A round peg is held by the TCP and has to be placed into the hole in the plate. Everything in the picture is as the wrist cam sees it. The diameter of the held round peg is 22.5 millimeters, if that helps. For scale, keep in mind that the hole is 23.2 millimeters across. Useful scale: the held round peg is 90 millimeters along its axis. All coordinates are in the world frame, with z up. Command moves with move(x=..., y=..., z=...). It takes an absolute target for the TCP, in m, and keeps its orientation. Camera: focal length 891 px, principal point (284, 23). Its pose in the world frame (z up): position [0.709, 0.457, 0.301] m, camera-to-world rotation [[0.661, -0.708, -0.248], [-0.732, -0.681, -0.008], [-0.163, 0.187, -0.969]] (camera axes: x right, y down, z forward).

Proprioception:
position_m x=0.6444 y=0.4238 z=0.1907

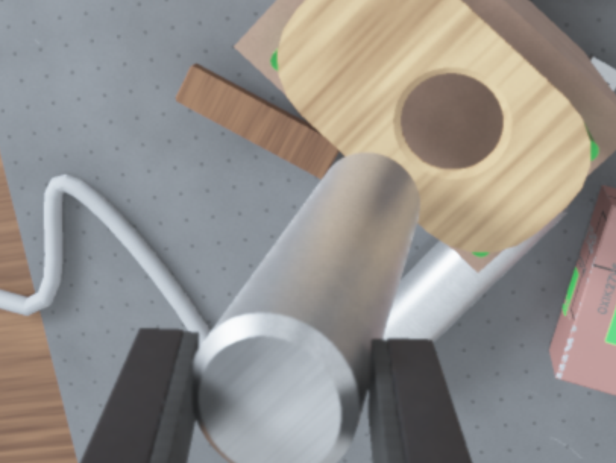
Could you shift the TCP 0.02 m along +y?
move(x=0.6444, y=0.4438, z=0.1907)
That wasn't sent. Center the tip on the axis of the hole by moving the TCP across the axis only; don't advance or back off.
move(x=0.6677, y=0.4213, z=0.1907)
